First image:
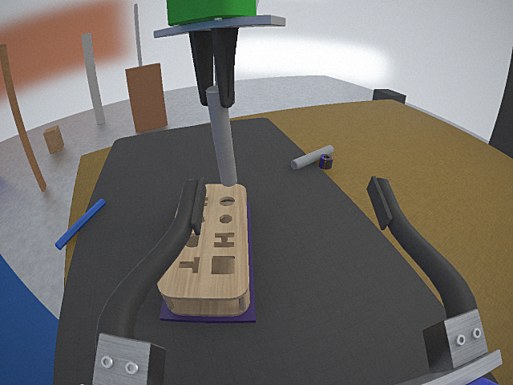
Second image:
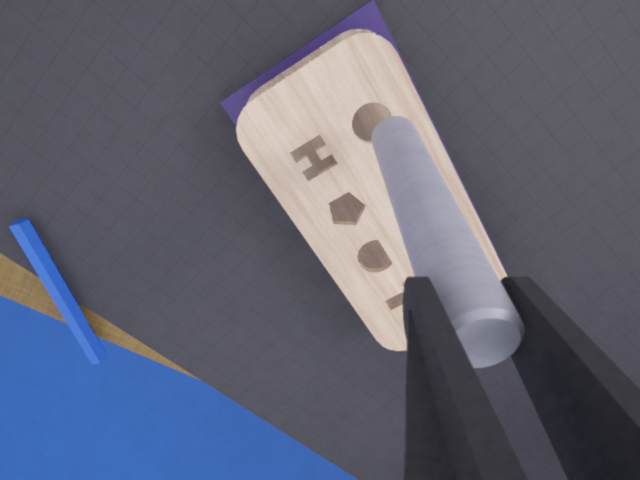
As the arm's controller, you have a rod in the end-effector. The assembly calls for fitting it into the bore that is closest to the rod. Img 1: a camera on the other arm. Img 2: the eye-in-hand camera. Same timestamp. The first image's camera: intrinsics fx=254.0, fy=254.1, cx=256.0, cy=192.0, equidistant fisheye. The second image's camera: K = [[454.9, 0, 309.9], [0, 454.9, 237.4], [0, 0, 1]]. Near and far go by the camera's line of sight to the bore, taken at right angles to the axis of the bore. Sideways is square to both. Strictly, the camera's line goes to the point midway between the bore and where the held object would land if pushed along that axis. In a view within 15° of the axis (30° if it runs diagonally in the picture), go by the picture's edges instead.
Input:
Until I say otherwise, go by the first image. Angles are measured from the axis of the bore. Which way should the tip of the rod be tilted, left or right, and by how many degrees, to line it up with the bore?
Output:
Left, 4 degrees
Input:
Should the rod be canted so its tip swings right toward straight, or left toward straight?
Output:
Left
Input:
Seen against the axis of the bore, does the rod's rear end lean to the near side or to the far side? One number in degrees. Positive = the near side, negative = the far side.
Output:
7
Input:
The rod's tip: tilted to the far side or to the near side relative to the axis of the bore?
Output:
Far side
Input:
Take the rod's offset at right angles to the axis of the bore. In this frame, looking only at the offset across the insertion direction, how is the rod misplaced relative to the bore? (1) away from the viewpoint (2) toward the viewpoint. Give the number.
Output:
2
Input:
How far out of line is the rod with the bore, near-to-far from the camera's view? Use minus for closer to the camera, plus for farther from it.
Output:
-1.5 mm
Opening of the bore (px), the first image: (226, 201)
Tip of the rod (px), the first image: (229, 182)
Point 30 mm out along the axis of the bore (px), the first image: (224, 174)
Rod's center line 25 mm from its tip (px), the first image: (225, 159)
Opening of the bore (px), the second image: (372, 123)
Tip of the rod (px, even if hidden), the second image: (393, 136)
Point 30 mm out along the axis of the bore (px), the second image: (384, 145)
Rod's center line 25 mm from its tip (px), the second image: (408, 171)
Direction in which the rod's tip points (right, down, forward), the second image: [-0.02, -0.58, 0.82]
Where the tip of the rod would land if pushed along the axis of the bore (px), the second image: (382, 120)
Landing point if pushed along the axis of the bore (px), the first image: (230, 201)
